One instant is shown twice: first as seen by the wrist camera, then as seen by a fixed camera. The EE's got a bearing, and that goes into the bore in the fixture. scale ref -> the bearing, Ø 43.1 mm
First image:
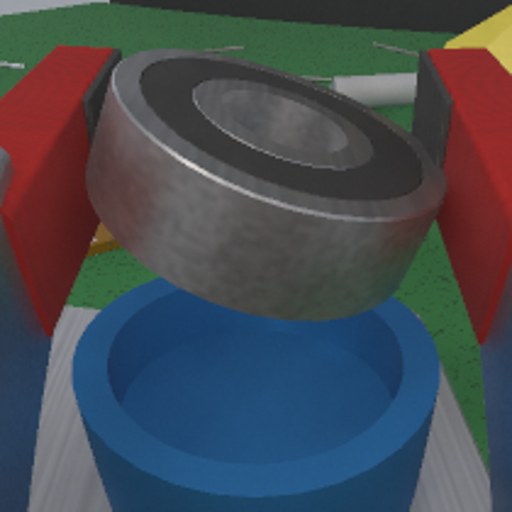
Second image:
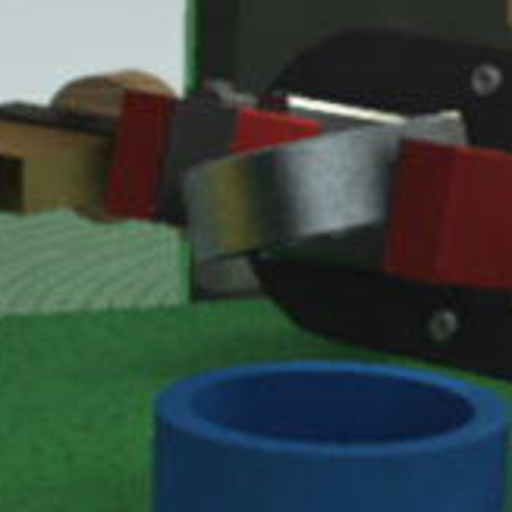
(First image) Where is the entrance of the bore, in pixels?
(255, 355)
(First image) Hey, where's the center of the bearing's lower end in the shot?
(250, 207)
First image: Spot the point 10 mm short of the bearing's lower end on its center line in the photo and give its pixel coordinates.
(275, 142)
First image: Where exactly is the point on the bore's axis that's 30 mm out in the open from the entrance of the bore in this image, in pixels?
(249, 185)
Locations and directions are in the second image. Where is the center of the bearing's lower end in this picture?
(338, 233)
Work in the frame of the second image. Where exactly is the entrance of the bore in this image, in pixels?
(332, 405)
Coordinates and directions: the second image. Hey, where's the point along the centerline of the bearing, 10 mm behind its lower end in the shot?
(324, 167)
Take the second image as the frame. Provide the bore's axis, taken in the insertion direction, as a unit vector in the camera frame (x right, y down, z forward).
[-0.04, 0.97, 0.25]
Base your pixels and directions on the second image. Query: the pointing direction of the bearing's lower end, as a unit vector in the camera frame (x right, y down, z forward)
[0.21, 0.98, 0.02]
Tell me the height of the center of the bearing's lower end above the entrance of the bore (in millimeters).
26.7 mm
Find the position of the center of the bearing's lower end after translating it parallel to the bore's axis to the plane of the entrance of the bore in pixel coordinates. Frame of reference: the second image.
(332, 405)
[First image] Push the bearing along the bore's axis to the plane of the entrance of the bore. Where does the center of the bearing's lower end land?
(255, 355)
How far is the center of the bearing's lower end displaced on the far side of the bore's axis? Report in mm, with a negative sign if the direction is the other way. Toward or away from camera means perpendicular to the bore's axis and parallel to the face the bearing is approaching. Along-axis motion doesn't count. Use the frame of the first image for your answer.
0.0
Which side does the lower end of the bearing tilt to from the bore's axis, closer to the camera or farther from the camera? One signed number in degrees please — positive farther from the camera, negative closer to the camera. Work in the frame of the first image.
3
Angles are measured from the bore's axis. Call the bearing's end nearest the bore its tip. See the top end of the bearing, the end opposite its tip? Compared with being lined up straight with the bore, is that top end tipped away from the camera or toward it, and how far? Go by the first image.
Toward the camera, 3 degrees.
